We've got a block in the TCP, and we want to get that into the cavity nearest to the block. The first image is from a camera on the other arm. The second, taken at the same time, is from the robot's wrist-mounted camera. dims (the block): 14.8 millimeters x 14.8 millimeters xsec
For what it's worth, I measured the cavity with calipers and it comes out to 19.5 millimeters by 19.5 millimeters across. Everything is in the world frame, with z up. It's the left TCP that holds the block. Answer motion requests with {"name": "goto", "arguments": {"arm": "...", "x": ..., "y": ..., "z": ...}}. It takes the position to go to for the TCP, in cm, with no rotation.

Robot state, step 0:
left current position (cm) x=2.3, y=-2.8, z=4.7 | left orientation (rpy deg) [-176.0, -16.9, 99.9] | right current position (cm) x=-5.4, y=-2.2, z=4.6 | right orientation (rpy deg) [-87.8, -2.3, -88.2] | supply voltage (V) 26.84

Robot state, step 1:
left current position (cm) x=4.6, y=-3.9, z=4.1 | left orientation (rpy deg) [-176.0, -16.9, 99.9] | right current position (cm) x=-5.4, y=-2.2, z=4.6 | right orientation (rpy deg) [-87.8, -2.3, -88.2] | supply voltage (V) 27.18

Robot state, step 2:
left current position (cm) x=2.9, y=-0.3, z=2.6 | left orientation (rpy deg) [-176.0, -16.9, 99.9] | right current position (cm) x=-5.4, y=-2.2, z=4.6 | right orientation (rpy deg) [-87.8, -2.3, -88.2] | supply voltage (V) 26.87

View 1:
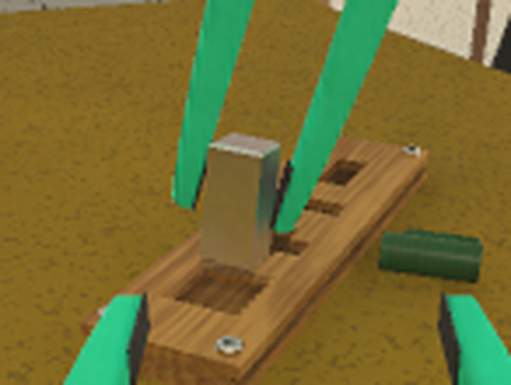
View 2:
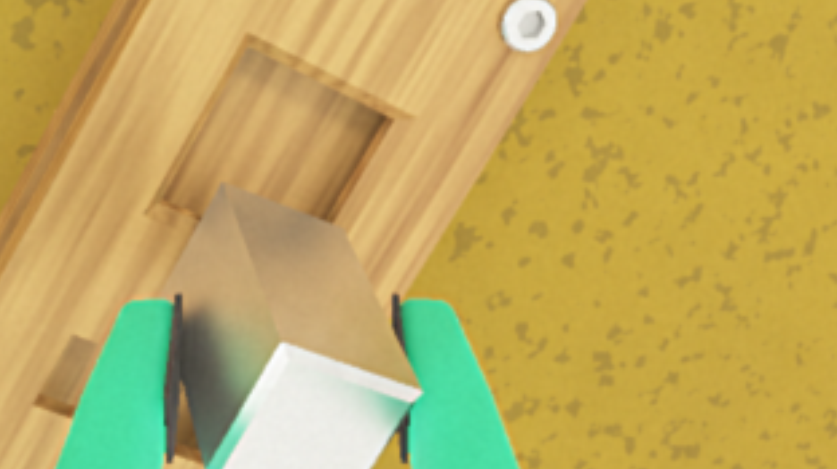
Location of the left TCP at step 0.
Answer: x=2.3, y=-2.8, z=4.7
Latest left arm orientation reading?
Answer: [-176.0, -16.9, 99.9]
